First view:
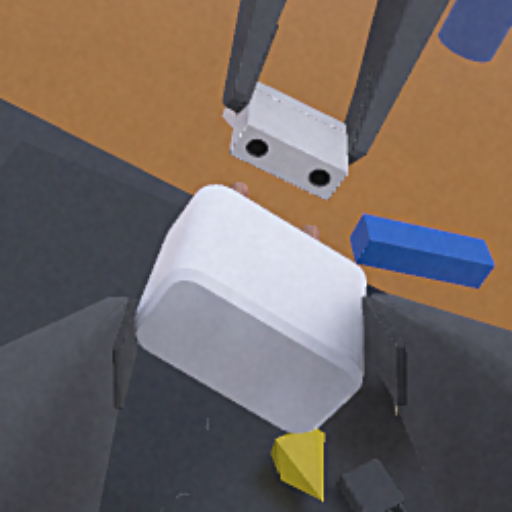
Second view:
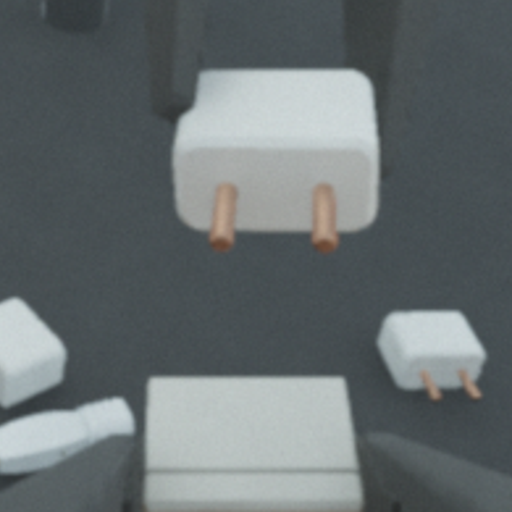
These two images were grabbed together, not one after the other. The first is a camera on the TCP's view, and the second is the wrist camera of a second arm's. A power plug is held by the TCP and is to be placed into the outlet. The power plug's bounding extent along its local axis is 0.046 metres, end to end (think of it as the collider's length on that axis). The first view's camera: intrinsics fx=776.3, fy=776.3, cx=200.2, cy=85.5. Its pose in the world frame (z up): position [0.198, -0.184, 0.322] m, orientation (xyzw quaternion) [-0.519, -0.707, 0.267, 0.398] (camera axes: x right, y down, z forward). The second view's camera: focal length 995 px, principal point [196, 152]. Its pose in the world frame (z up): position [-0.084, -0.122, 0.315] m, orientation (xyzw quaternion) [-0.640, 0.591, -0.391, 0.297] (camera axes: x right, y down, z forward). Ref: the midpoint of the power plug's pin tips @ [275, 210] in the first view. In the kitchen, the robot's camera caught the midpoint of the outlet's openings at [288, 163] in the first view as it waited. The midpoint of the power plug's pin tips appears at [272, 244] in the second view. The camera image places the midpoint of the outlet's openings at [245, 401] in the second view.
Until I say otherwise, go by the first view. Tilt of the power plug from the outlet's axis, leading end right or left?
Right
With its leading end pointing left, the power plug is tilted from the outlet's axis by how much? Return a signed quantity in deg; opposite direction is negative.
-4
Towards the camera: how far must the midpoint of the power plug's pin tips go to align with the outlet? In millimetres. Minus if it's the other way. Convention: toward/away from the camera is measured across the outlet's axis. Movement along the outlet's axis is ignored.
-9
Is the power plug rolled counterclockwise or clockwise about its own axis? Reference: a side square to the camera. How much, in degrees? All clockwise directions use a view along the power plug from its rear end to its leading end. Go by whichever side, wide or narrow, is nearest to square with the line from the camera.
22 degrees clockwise
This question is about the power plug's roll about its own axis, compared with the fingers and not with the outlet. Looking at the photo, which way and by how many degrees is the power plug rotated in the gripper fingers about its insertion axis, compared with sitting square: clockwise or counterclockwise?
clockwise, 30°
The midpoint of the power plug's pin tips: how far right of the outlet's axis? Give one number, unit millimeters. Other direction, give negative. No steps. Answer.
-2
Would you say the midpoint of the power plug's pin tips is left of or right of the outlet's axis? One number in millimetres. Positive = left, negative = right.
2
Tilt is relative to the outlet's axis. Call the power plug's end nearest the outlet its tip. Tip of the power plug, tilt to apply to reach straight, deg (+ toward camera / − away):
3°
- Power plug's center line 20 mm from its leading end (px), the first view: [263, 266]
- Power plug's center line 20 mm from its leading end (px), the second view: [275, 180]
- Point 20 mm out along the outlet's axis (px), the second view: [241, 316]
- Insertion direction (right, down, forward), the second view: [0.00, 0.55, -0.84]
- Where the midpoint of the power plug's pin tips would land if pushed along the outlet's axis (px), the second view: [285, 370]
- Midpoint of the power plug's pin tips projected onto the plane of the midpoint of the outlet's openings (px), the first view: [281, 134]
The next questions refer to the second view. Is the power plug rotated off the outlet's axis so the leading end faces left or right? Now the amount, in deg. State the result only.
5 degrees left
